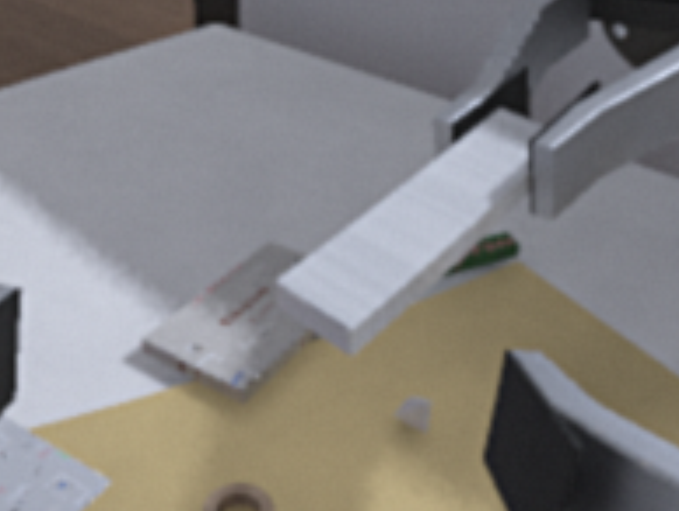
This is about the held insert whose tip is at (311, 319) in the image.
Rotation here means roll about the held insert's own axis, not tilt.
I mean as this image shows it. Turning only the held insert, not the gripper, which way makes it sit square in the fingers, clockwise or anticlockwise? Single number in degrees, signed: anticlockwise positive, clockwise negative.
+10

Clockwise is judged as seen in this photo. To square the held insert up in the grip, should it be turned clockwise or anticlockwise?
anticlockwise

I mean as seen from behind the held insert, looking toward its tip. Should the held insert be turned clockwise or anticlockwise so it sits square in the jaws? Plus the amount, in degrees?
clockwise, 10°

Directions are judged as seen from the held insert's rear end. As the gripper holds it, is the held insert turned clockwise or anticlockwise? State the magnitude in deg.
anticlockwise, 10°
